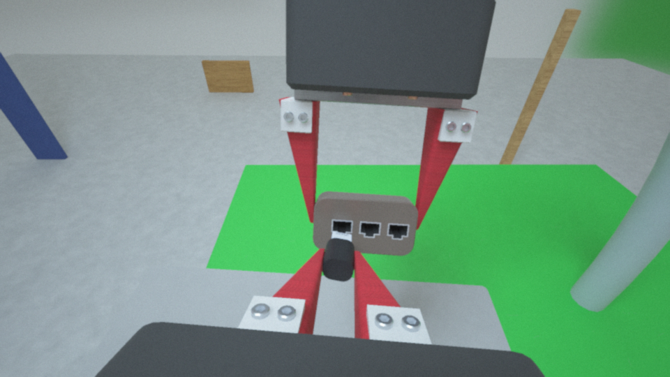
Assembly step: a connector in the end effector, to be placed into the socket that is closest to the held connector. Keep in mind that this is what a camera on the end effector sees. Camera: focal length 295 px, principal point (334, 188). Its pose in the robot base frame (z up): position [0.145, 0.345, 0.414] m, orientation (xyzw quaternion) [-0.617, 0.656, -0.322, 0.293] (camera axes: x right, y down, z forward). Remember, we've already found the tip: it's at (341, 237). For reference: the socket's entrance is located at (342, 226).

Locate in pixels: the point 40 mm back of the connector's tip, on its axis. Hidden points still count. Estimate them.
(337, 269)

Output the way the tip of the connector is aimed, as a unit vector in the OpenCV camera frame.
[0.06, -0.22, 0.97]

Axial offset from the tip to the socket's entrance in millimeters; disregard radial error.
11.2 mm

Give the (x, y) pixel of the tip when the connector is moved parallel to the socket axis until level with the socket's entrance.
(341, 231)

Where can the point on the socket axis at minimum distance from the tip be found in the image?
(341, 232)

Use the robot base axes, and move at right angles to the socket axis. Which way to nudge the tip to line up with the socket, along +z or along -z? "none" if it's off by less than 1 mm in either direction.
+z

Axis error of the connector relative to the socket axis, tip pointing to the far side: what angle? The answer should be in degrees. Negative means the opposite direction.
0

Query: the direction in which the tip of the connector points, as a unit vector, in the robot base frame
[0.89, -0.13, -0.43]

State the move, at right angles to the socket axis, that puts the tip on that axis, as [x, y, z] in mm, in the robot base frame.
[1.3, -0.4, 2.9]

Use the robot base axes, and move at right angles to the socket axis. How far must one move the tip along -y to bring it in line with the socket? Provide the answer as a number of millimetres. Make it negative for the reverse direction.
0.4

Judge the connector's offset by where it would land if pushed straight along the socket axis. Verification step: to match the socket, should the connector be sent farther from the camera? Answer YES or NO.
NO

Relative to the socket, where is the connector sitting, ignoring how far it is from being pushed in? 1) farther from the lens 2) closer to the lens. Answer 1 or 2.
1

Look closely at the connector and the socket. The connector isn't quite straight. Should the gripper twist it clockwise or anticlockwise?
anticlockwise

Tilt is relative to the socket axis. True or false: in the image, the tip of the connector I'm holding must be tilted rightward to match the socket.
False

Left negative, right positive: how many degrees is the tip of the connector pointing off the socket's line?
2°
